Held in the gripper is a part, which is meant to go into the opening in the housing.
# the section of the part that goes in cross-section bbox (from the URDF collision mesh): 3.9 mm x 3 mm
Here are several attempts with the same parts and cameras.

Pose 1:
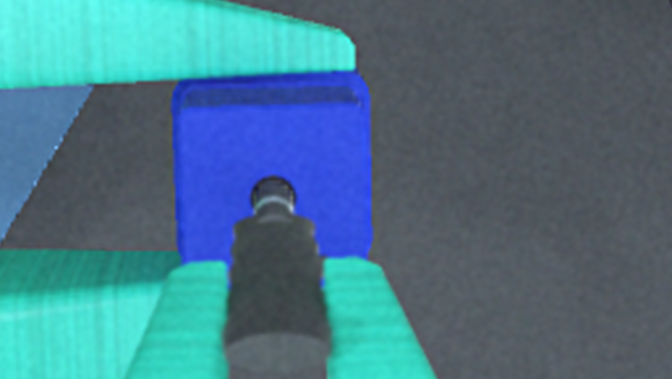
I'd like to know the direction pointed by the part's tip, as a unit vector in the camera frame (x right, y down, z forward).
[0.00, -0.13, 0.99]

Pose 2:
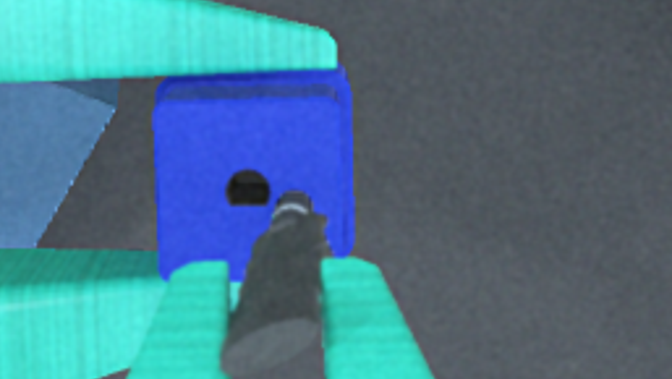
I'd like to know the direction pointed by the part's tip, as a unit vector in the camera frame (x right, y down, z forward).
[0.06, -0.10, 0.99]

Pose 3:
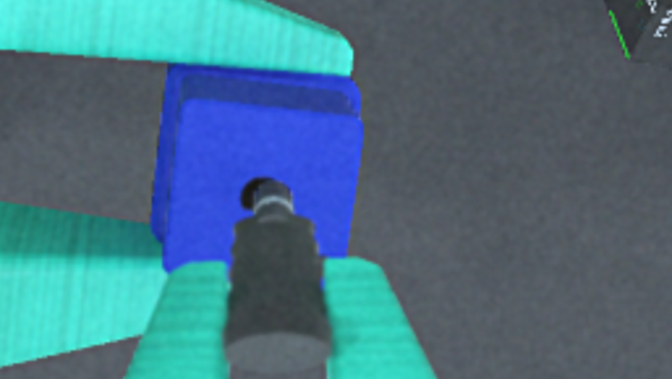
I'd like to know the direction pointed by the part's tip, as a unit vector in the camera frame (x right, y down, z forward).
[0.00, -0.13, 0.99]

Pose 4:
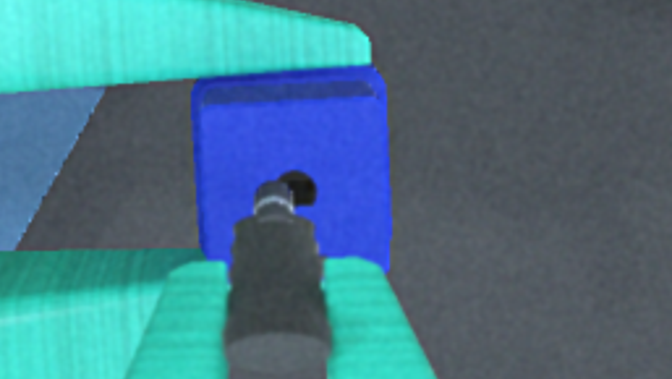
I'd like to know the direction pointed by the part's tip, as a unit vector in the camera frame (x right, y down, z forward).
[0.00, -0.13, 0.99]

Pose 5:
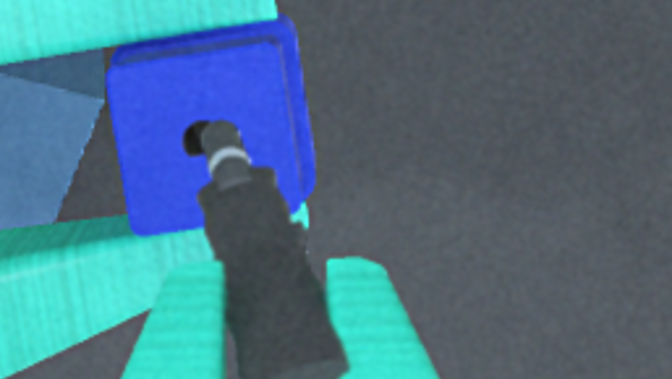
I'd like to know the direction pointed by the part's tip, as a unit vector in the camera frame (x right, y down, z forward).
[-0.14, -0.30, 0.94]

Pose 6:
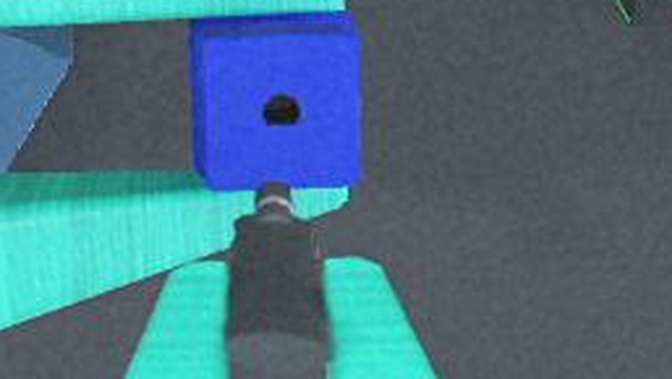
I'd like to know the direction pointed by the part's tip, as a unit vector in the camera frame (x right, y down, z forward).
[0.00, -0.13, 0.99]

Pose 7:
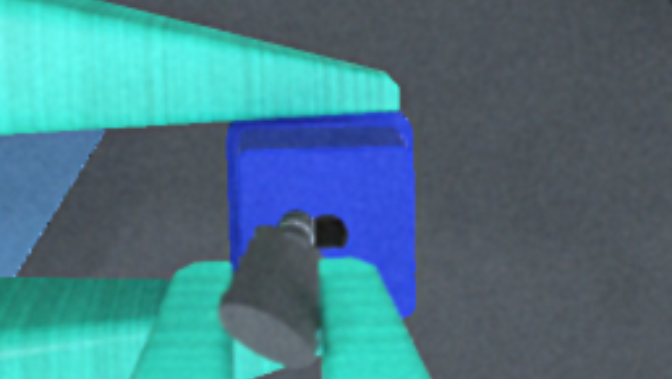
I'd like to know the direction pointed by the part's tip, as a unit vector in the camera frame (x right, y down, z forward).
[0.06, -0.04, 1.00]

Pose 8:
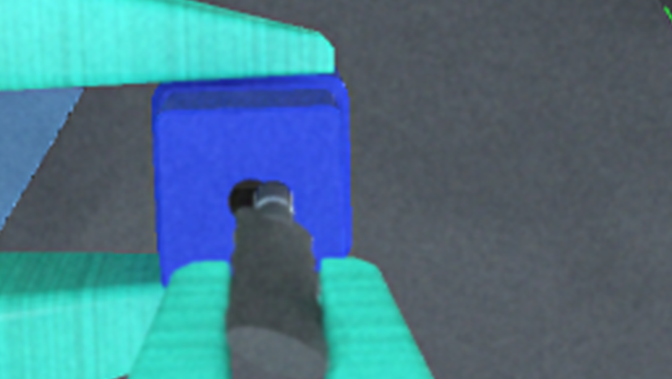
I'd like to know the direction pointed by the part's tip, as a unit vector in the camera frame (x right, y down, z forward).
[0.00, -0.13, 0.99]
